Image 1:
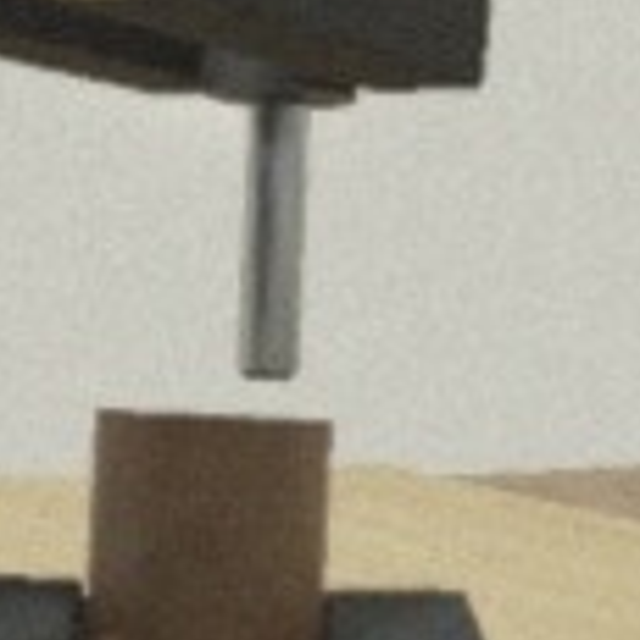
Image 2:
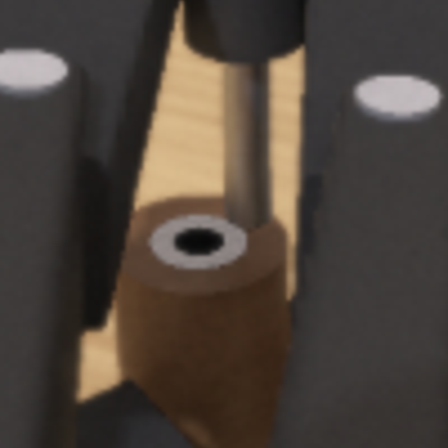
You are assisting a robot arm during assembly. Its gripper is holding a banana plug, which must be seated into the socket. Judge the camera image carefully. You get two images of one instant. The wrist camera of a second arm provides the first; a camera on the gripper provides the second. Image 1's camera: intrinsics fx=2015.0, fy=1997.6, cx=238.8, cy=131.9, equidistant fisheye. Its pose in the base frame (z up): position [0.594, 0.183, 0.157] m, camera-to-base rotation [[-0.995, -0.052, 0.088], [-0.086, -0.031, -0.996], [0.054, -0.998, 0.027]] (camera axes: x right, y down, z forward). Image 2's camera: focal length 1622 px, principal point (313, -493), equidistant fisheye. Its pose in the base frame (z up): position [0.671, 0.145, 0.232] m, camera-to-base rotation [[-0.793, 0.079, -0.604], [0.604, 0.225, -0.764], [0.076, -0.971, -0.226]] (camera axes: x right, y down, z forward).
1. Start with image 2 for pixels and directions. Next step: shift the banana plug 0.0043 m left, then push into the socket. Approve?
Yes. It's already straight, so go ahead.
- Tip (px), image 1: (266, 381)
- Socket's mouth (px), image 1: (214, 414)
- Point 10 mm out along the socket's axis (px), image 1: (221, 259)
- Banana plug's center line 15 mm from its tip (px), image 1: (277, 145)
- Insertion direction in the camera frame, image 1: [-0.05, 0.99, -0.14]
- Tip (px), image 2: (249, 220)
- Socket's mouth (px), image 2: (198, 241)
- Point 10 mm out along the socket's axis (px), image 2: (195, 143)
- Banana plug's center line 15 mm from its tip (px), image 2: (245, 68)
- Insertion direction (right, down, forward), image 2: [0.00, 0.99, 0.15]
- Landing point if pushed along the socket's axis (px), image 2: (249, 242)
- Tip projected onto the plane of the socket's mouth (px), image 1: (264, 416)
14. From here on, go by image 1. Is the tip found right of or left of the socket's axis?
Right
